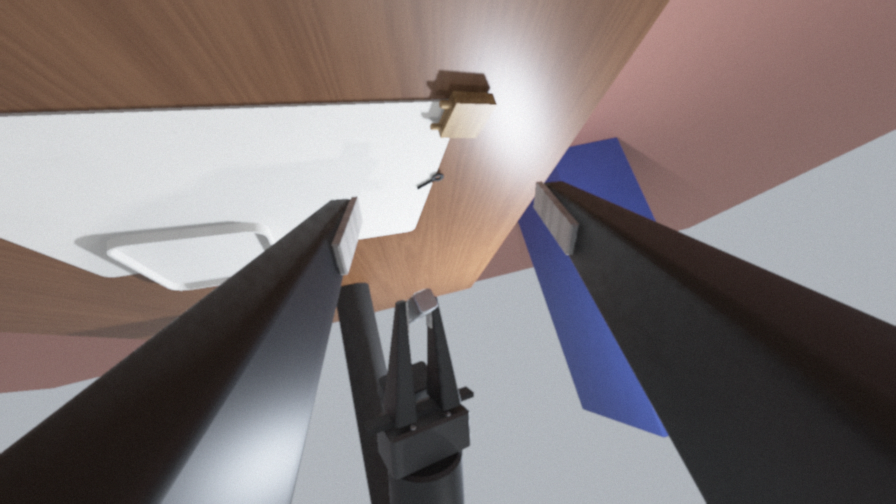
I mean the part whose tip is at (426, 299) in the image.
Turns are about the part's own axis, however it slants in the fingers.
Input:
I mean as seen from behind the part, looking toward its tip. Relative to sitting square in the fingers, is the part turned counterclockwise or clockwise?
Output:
Clockwise
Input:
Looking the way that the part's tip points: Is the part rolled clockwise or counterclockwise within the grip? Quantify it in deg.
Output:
Clockwise, 12 deg
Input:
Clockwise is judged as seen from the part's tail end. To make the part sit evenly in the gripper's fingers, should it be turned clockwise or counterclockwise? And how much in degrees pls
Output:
Counterclockwise, 12 deg
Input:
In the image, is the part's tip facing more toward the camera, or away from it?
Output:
Toward
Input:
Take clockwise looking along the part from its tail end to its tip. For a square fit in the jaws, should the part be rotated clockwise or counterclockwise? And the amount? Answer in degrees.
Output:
Counterclockwise, 12 deg
